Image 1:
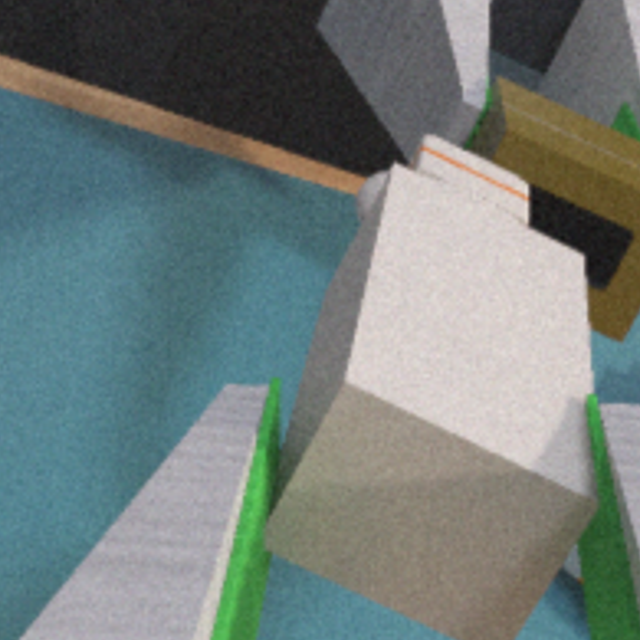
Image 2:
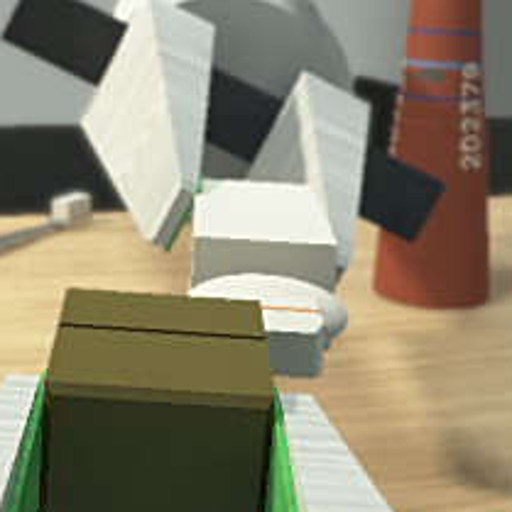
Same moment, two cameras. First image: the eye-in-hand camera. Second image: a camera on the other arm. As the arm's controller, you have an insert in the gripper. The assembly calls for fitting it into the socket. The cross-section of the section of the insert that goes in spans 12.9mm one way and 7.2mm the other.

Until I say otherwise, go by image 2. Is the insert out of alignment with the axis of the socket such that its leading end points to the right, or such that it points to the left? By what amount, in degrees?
left, 1°
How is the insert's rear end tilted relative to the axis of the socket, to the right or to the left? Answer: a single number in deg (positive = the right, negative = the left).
1
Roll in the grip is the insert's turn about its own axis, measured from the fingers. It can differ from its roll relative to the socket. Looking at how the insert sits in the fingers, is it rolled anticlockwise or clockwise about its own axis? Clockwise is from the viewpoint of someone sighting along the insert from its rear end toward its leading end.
clockwise
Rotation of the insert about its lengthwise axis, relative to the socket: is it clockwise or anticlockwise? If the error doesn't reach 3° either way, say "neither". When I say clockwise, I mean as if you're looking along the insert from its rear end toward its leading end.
neither
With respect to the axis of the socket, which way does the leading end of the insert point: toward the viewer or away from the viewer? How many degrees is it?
toward, 6°
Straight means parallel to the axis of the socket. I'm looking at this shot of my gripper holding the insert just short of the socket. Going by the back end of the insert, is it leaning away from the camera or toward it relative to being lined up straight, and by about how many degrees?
Away from the camera, 6°
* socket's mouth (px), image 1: (565, 237)
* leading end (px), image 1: (463, 176)
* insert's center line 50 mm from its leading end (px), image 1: (435, 425)
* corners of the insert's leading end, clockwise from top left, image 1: (433, 135), (516, 176), (493, 217), (410, 177)
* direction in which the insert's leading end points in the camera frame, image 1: [0.10, -0.28, 0.95]
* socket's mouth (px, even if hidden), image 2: (158, 360)
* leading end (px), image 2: (272, 353)
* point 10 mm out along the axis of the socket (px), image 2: (160, 324)
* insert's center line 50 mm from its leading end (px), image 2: (253, 244)
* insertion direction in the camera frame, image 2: [-0.03, 0.21, -0.98]
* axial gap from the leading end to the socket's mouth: 0.6 mm
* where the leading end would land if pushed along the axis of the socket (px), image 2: (272, 355)
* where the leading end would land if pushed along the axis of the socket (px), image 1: (463, 175)
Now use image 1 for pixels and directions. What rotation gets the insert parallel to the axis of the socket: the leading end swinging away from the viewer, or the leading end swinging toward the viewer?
away
